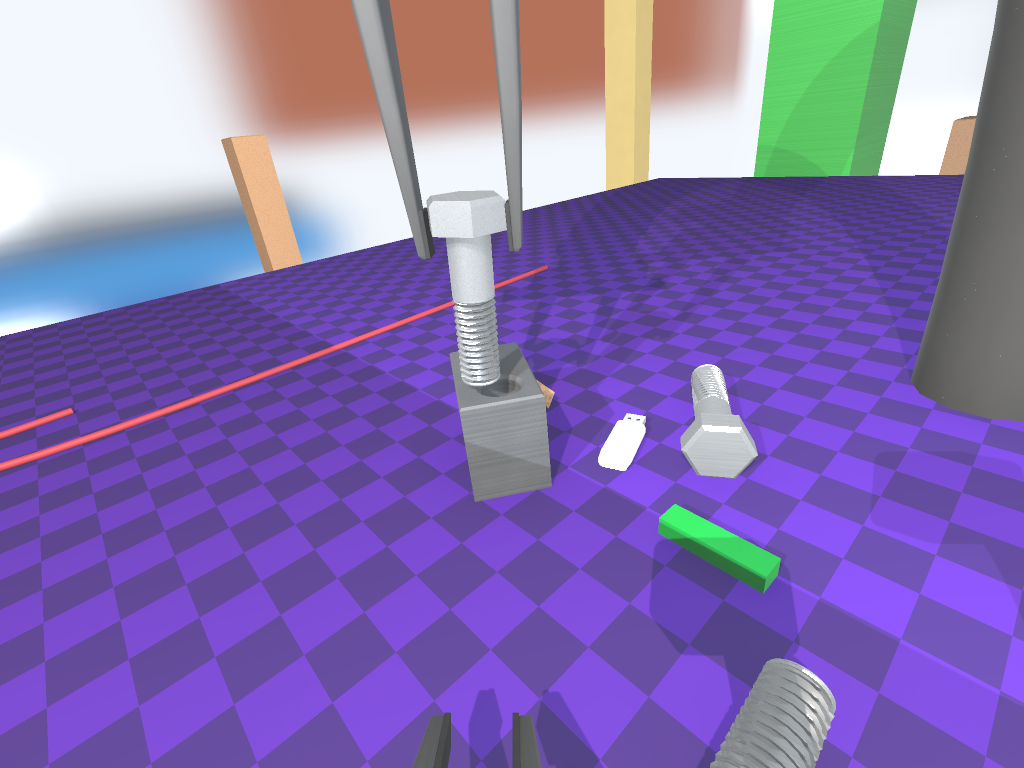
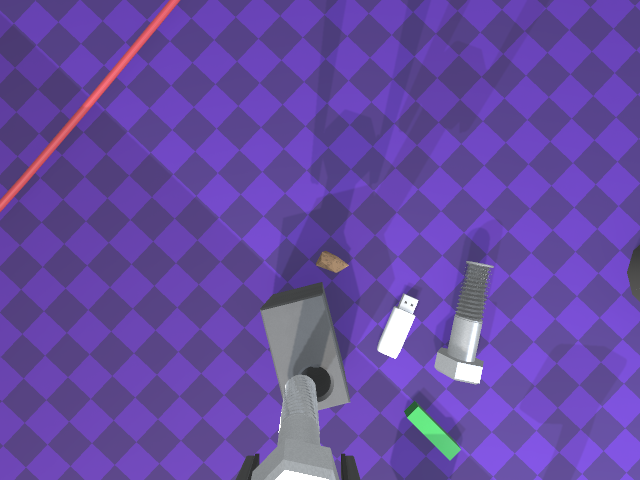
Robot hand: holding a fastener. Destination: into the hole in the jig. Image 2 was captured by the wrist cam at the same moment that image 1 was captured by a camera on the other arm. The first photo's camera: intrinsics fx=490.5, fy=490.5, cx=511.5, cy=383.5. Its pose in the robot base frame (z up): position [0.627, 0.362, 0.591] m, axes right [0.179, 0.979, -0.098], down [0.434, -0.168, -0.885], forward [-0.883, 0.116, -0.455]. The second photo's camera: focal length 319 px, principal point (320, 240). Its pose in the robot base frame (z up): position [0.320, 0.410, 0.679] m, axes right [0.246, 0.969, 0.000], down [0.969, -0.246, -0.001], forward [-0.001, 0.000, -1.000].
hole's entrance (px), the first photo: (500, 385)
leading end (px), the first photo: (481, 377)
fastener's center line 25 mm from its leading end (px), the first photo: (476, 331)
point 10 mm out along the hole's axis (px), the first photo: (497, 367)
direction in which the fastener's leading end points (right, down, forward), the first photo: [0.05, 0.87, 0.48]
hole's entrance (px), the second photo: (314, 383)
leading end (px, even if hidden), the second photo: (300, 389)
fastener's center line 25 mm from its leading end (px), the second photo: (299, 412)
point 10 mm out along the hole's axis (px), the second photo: (314, 390)
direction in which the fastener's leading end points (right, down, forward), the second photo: [-0.05, -0.02, 1.00]
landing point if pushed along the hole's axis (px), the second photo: (300, 385)
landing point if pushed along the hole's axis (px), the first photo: (482, 387)
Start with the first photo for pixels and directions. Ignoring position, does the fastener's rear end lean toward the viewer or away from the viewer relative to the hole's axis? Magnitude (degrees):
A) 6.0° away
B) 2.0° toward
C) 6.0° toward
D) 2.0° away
B
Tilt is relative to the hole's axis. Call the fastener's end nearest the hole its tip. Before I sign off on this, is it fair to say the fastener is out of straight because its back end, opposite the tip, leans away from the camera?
No
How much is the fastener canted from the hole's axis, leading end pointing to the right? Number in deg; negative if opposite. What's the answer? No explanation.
-2.6
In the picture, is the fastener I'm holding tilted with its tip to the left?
Yes
